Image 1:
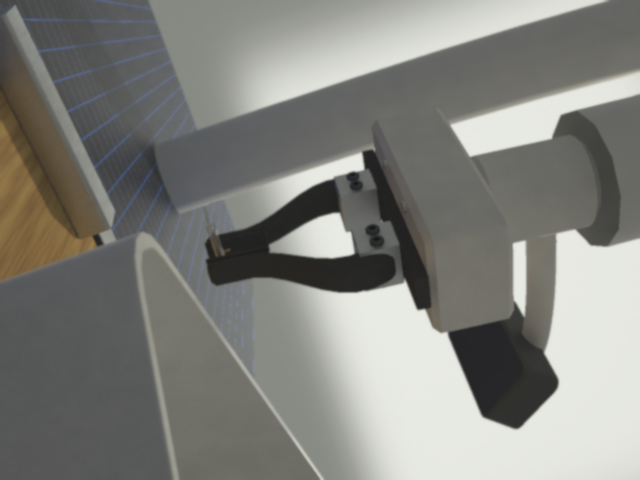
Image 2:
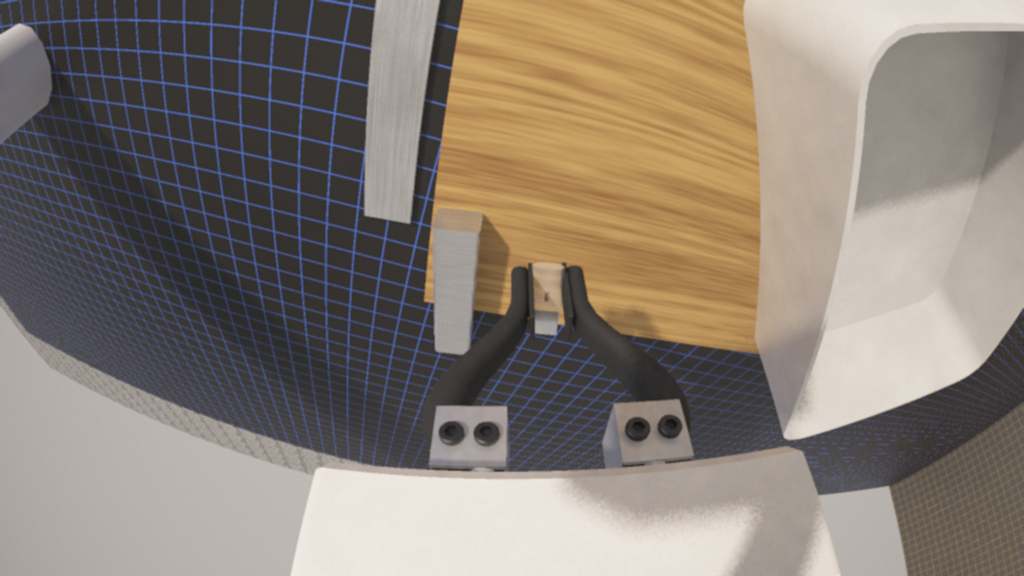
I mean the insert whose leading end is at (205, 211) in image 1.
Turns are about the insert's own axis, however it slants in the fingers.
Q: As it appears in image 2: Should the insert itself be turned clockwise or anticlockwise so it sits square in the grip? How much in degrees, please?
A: anticlockwise, 8 degrees
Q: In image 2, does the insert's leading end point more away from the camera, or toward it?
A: away
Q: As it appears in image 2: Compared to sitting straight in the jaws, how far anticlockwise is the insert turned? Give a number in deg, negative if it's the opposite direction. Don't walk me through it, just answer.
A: -8
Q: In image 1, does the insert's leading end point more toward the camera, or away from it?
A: toward
